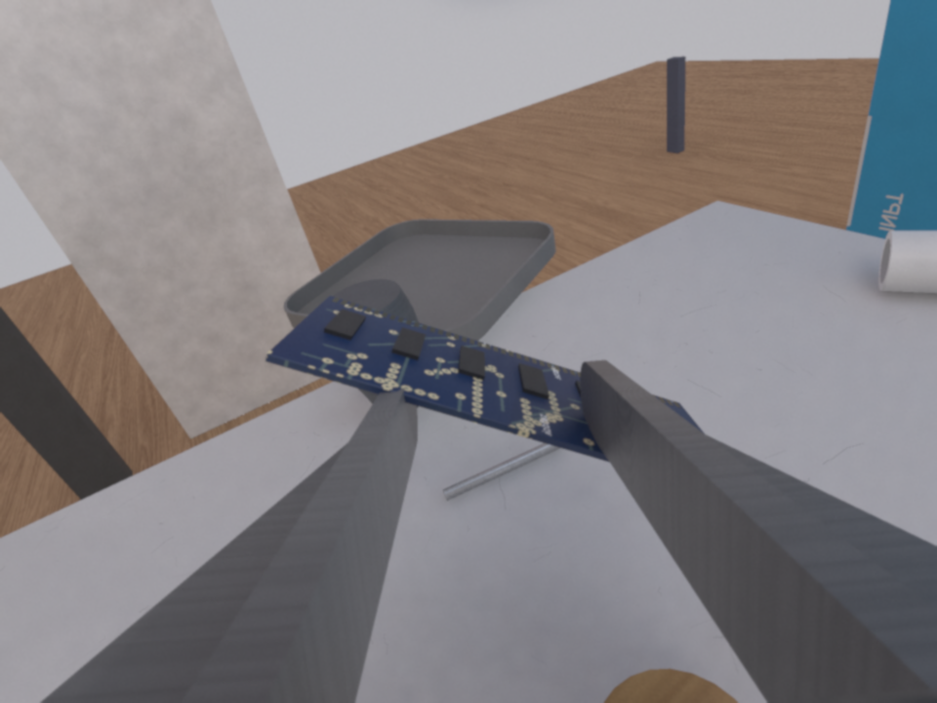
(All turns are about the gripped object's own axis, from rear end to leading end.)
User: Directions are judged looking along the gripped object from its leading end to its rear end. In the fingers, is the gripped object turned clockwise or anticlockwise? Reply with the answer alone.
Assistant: anticlockwise

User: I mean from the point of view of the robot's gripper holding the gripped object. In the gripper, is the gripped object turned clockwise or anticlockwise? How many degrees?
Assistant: 22 deg clockwise

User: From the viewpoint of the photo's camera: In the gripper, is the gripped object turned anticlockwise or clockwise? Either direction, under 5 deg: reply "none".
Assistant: clockwise

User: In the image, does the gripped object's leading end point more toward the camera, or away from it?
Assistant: away

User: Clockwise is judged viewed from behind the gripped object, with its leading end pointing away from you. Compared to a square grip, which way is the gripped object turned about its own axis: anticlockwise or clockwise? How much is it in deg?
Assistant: 22 deg clockwise
